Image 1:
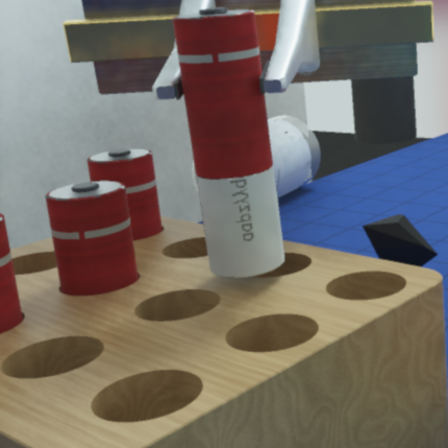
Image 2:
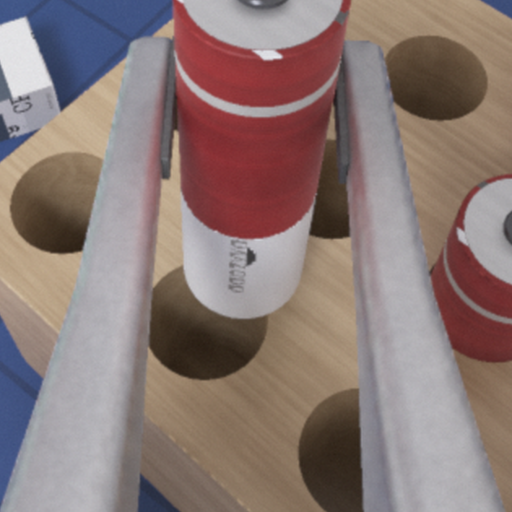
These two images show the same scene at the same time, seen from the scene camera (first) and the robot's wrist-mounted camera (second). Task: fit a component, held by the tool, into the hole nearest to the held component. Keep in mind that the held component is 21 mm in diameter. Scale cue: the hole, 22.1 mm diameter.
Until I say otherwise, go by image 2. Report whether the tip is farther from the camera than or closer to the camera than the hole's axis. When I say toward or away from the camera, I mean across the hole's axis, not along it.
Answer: Farther
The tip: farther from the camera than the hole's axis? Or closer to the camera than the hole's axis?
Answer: Farther
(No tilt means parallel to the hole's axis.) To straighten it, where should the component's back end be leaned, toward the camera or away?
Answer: It should be leaned toward the camera.
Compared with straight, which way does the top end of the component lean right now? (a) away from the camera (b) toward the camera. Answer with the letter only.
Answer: a
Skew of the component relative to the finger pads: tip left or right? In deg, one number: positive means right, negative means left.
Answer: -1
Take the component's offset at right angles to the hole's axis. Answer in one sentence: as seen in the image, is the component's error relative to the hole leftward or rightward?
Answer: Its error is rightward.
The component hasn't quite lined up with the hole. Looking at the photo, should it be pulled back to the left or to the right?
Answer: It should be pulled back to the left.
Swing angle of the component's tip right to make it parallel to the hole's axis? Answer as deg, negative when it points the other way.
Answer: +1
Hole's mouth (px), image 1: (274,264)
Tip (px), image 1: (247,264)
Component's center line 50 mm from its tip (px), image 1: (224,89)
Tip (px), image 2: (242,264)
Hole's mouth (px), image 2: (205,318)
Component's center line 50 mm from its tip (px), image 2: (254,92)
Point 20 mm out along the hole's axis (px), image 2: (202,270)
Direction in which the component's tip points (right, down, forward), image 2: [-0.02, 0.59, 0.81]
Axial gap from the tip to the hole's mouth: 4 mm
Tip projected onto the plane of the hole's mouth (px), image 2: (242,272)
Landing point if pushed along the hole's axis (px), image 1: (249,276)
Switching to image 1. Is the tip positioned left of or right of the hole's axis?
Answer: Left
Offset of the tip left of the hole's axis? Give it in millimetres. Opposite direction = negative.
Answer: +8
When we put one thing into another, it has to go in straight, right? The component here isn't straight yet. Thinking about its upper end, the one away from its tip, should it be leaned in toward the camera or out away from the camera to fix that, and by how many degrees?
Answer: Out away from the camera, 2 degrees.
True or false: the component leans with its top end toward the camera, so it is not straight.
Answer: True
